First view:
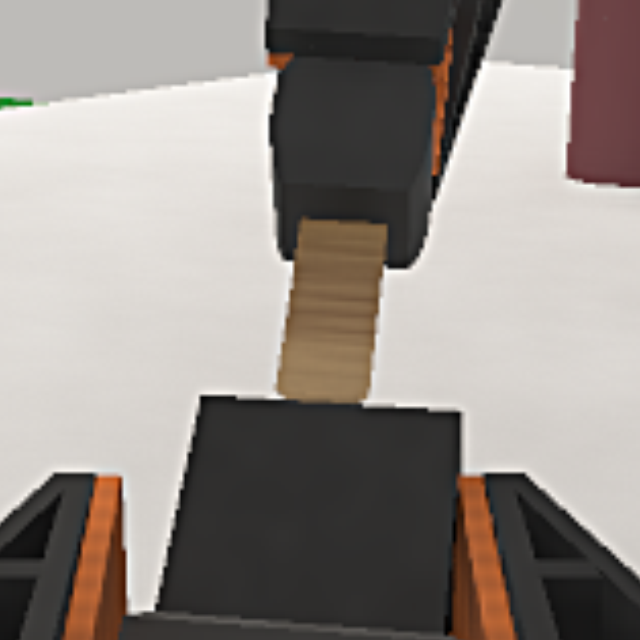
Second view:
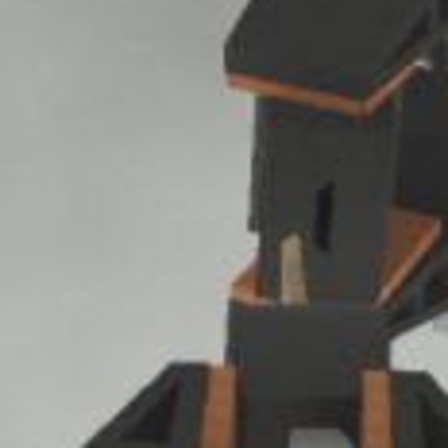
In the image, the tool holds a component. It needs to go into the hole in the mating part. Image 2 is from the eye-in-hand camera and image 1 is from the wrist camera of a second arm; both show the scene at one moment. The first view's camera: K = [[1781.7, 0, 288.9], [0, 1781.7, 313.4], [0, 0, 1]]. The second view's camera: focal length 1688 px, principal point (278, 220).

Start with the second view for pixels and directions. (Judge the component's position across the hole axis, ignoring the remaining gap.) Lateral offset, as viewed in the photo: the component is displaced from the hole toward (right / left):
Left

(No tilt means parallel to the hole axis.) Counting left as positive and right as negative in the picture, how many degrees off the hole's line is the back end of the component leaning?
-4°

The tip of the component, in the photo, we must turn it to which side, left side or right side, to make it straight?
right

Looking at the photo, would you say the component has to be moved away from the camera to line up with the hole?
No

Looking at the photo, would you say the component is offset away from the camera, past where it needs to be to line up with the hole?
Yes
